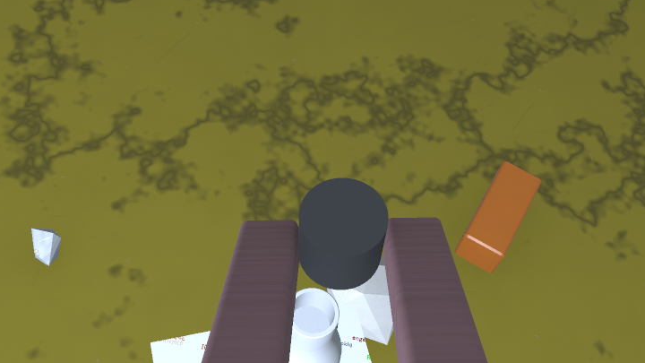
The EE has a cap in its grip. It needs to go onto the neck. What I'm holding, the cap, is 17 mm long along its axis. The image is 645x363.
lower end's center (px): (339,252)
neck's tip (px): (313,312)
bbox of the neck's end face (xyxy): [286, 287, 339, 337]
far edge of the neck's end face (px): (320,288)
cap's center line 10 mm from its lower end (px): (341,231)
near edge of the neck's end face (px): (305,336)
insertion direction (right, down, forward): [-0.13, 0.50, 0.85]
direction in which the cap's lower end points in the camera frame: [-0.04, 0.52, 0.85]
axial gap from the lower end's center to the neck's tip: 37.0 mm
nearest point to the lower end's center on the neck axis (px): (331,252)
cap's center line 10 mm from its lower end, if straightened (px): (345,232)
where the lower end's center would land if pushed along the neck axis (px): (320,311)

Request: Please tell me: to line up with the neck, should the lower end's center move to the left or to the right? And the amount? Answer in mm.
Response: 1.7 mm left

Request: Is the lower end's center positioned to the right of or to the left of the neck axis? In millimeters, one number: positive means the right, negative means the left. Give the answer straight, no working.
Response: 1.7

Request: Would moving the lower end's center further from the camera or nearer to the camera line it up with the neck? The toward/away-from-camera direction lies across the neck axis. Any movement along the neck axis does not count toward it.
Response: nearer

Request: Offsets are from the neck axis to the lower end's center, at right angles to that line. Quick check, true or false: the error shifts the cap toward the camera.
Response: False
